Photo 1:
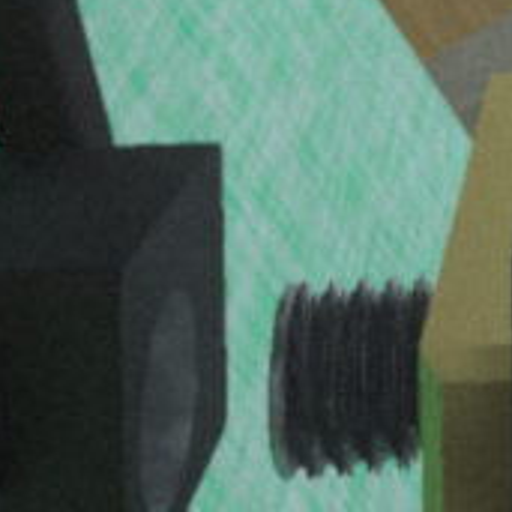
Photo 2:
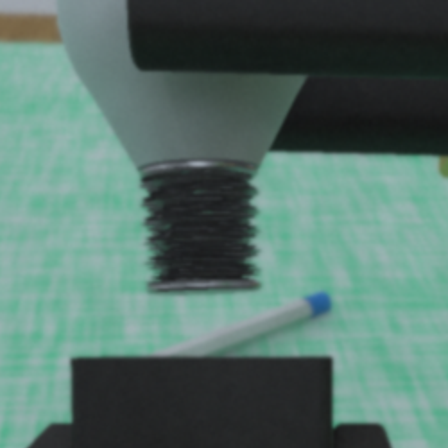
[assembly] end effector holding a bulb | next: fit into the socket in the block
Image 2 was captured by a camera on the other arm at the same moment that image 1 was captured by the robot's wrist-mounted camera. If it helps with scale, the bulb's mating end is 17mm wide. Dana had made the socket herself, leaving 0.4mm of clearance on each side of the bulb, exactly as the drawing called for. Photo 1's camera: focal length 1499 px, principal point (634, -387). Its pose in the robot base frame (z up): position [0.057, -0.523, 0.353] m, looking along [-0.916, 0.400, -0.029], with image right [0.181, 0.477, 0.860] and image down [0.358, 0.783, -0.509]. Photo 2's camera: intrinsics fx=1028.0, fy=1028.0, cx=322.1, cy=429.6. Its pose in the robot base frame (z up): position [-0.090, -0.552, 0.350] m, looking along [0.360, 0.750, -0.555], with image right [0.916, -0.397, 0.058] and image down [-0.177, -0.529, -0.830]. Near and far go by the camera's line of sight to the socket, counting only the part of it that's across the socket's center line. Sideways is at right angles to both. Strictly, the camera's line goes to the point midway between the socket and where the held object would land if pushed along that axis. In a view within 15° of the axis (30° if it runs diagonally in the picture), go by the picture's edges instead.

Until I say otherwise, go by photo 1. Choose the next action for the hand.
Move the bulb 1 mm toward the bottom of the picture and 5 mm to the near side. Then push it straight in.
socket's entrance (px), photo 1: (170, 400)
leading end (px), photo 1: (283, 379)
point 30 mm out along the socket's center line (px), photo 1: (509, 386)
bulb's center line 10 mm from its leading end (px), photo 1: (392, 371)
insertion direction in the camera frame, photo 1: [-1.00, 0.02, -0.03]
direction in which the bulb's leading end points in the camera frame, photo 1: [-1.00, 0.04, -0.06]
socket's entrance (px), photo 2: (239, 356)
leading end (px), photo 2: (204, 292)
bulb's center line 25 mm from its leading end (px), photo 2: (195, 109)
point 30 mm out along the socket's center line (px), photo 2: (238, 137)
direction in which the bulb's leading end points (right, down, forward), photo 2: [0.04, 0.99, 0.09]
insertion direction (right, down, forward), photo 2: [0.00, 1.00, 0.08]
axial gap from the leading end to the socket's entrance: 9 mm
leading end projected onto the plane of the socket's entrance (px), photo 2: (205, 356)
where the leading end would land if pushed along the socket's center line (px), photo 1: (185, 383)
